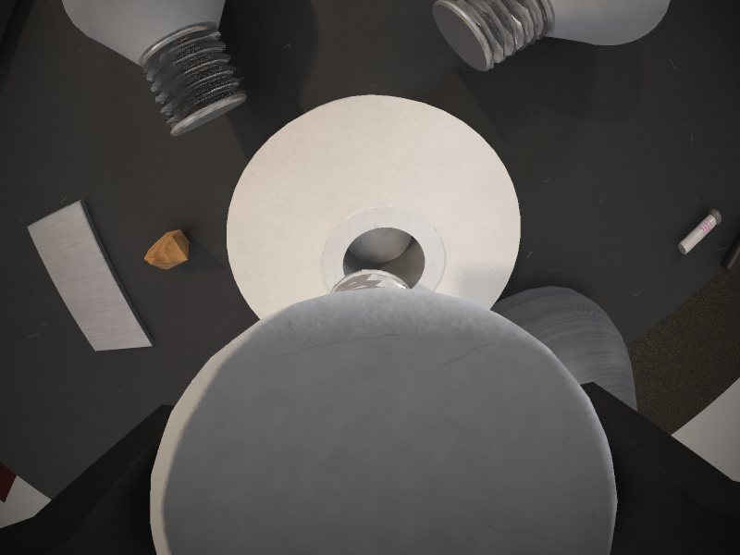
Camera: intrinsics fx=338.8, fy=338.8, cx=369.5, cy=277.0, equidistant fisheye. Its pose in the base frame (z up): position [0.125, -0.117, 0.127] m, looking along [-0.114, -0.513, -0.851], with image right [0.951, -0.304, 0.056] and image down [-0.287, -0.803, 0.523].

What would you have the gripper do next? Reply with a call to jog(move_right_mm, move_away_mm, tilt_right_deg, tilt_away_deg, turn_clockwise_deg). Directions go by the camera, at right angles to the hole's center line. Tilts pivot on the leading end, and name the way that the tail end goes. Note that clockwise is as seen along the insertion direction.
jog(5.7, -1.4, 0, 12, 0)
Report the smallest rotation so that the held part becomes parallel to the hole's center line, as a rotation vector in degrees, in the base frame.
[12, -2, 0]
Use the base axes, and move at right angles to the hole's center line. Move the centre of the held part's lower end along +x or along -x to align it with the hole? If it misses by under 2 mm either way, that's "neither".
+x
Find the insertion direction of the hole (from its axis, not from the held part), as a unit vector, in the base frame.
[0.00, 0.00, -1.00]
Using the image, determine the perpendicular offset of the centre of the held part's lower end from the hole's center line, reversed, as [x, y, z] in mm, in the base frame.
[5.9, 0.3, 0.0]
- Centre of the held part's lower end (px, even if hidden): (371, 311)
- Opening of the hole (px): (384, 265)
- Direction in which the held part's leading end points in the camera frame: [-0.02, -0.34, 0.94]
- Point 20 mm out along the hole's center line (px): (390, 301)
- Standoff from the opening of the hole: 22 mm
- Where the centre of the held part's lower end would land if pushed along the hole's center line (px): (367, 271)
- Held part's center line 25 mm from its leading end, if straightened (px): (378, 380)
